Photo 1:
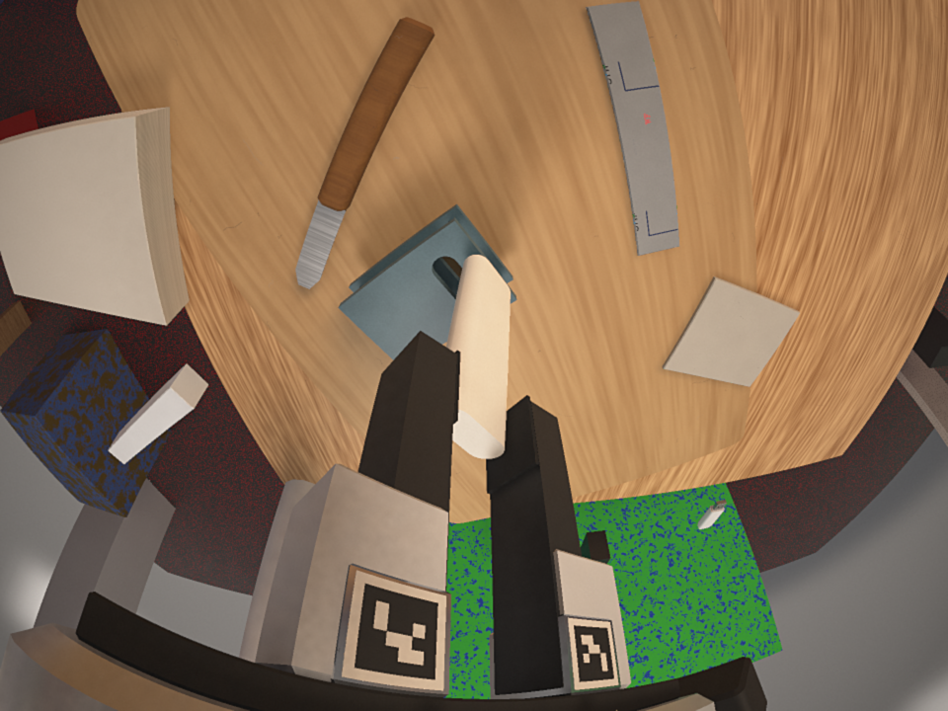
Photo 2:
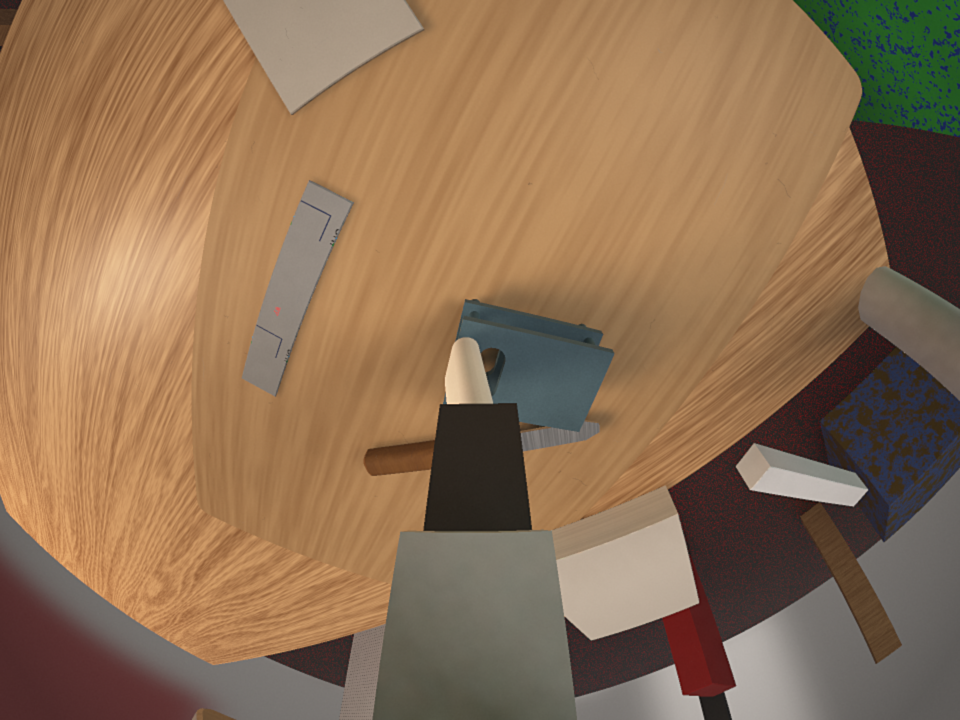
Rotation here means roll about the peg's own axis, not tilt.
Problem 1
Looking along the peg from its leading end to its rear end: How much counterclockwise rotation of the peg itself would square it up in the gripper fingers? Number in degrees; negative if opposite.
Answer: -15
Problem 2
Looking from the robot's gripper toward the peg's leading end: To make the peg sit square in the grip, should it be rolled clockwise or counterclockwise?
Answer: counterclockwise
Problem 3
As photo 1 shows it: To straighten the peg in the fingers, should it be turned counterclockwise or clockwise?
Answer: counterclockwise
